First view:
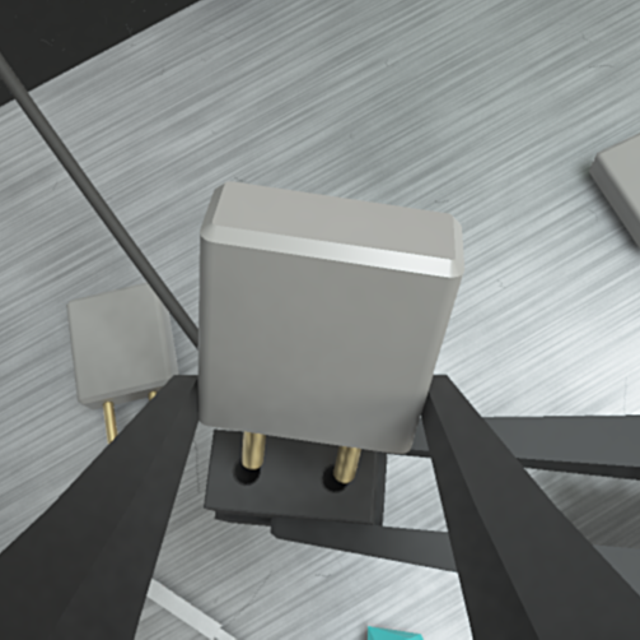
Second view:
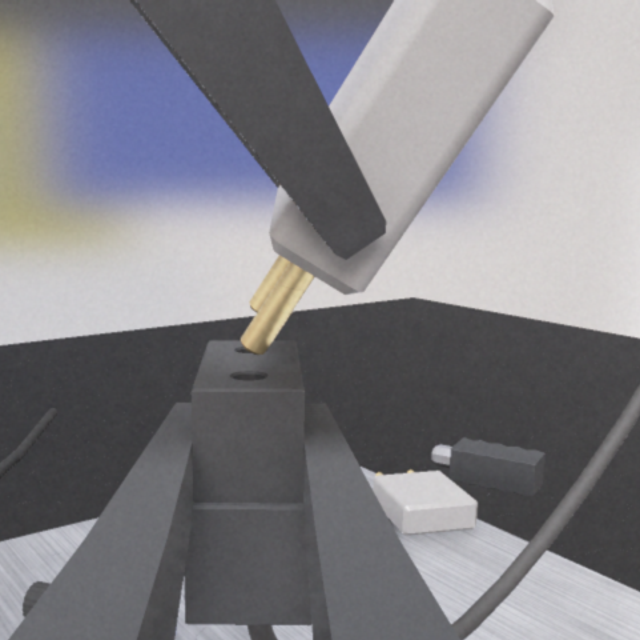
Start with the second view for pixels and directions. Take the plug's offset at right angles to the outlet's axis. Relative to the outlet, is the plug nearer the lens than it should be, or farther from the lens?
Nearer

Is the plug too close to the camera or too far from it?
Too close

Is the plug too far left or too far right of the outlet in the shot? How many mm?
Right, 0.8 mm

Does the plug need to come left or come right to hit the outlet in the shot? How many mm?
Left, 0.8 mm

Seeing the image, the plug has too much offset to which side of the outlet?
The right

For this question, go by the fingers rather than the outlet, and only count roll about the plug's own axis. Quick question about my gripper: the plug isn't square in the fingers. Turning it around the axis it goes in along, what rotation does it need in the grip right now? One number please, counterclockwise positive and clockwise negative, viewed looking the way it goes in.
5°

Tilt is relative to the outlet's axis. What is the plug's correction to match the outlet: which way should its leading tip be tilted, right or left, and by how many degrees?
Right, 31 degrees

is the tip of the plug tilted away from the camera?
yes

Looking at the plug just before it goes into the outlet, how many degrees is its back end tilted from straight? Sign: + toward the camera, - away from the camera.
+11°

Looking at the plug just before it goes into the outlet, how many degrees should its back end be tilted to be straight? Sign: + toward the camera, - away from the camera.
-11°
